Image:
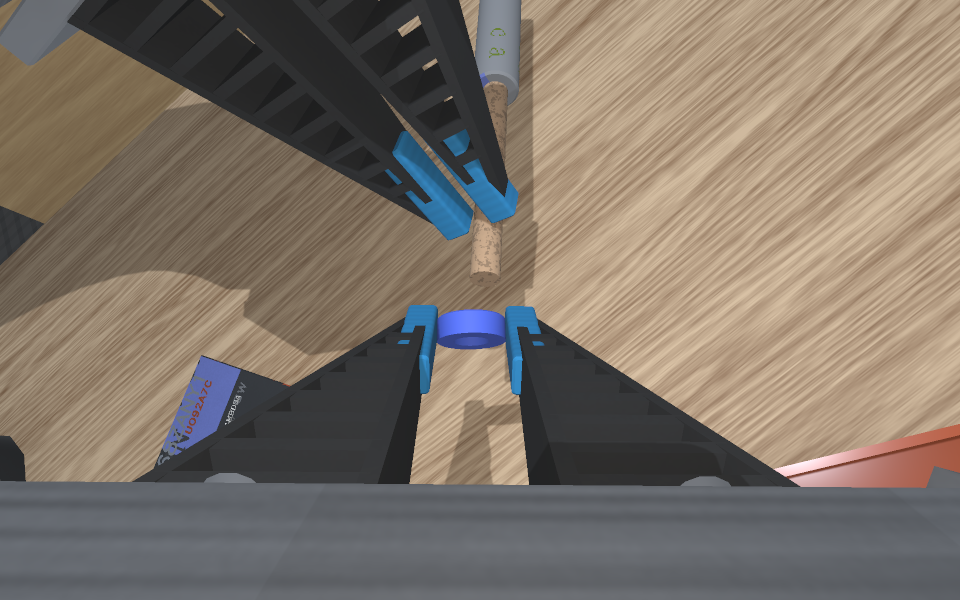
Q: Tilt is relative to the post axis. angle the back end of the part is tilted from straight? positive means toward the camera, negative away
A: -9°
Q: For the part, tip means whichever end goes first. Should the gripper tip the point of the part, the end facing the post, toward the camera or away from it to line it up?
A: Away from it
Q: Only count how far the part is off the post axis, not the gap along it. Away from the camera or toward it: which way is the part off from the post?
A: away
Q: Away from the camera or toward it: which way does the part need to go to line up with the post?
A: toward
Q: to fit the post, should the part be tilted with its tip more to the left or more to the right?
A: right
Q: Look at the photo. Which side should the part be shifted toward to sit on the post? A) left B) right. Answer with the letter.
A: B
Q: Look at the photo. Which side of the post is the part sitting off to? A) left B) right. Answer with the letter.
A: A
